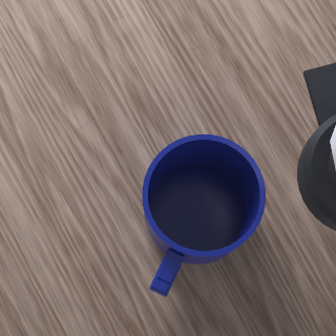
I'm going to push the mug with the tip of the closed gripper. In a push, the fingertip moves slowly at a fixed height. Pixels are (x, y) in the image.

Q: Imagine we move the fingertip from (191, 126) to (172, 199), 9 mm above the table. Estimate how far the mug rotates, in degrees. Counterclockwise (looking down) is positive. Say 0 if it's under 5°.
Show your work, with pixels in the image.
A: In the image, it goes mostly down.
The center of mass is at (195, 213). Projected to the push's height, it's at (193, 217).
The push's line passes left of the center of mass.
Pushing down, left of the center of mass, turns it counterclockwise.
Answer: 24
